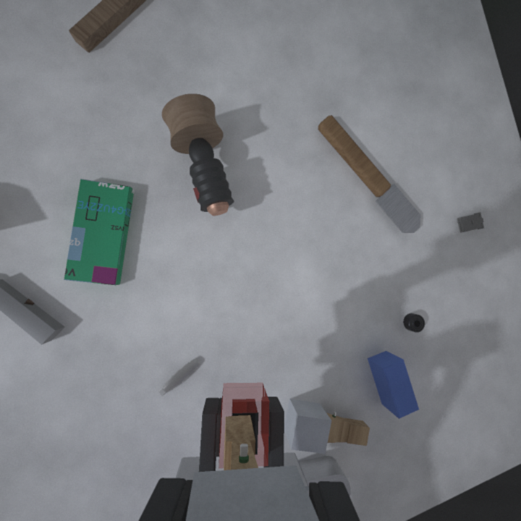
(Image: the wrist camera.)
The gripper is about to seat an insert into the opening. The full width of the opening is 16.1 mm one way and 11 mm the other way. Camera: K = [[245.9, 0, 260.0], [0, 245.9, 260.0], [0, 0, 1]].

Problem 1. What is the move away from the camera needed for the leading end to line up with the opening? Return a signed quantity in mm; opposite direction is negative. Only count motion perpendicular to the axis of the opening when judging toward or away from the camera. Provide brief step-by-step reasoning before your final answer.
Leading end at (237, 435), opening at (244, 433)
Gap along the axis ≈ 6.3 mm
Pushed straight in, it lands at (236, 426)
Its miss has a component of 8.3 px nearer to the camera
Scale that way ≈ 2.54 px/mm
Offset = 8.3 / 2.54 = 3.3 mm
Answer: +3.3
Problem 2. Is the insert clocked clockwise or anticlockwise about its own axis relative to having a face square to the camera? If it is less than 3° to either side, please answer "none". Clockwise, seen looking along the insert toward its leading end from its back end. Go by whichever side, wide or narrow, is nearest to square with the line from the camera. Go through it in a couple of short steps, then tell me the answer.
Across its leading end, its midline runs from (225, 435) to (248, 434)
Square to the camera, that would run from (225, 437) to (248, 432)
So it's rolled about 7° clockwise
Answer: clockwise
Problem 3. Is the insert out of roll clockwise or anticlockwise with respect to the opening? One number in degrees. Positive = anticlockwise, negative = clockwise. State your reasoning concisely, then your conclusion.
Across its leading end, its midline runs from (225, 435) to (248, 434)
Matched to the opening, that would run from (225, 435) to (248, 434)
So it's rolled about 0°
Answer: 0
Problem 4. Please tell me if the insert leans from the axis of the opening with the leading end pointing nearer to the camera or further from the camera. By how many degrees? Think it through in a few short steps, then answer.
If it were straight, the insert would be seen about 28° from end-on
It's seen about 28° from end-on
Its back end leans 28 - 28 = 0°
Answer: 0°
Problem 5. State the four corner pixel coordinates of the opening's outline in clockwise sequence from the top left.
(232, 413), (258, 413), (257, 454), (230, 455)
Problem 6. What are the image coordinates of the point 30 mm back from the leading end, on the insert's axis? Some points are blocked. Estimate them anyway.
(242, 495)
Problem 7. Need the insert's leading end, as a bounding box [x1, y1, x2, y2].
[224, 415, 249, 455]
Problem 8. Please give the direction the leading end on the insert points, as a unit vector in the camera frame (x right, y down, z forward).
[-0.14, 0.13, 0.98]
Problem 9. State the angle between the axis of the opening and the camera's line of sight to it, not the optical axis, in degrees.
28°
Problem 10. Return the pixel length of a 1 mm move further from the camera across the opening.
2.5
